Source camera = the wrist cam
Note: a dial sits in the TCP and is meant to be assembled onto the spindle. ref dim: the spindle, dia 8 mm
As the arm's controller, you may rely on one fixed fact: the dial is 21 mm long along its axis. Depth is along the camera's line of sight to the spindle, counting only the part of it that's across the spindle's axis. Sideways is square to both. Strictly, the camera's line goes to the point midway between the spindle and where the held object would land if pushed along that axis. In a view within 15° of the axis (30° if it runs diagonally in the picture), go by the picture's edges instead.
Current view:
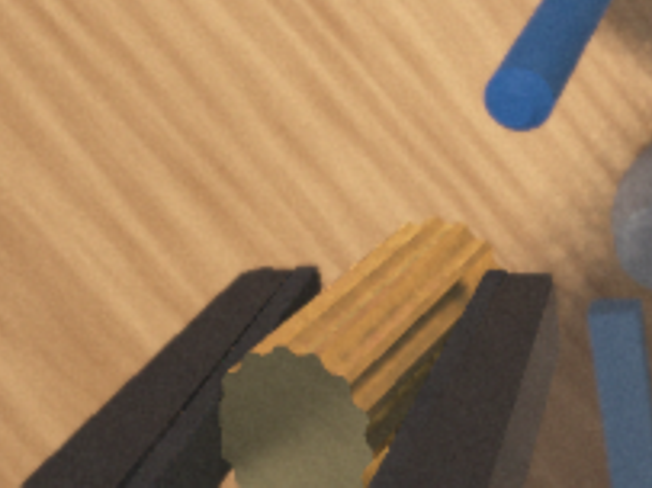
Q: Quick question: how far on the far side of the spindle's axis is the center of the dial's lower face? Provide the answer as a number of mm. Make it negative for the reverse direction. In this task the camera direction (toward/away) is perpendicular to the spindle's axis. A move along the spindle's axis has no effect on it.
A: 8

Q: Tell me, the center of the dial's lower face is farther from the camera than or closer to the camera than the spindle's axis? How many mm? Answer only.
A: 8 mm farther
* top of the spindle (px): x=512, y=110
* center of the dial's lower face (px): x=443, y=289
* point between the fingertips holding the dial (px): x=408, y=296

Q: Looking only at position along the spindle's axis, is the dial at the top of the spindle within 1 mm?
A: no
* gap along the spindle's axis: 18 mm
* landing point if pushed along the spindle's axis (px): x=506, y=174
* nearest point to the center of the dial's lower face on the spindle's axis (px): x=449, y=216
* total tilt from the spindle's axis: 14.5 degrees
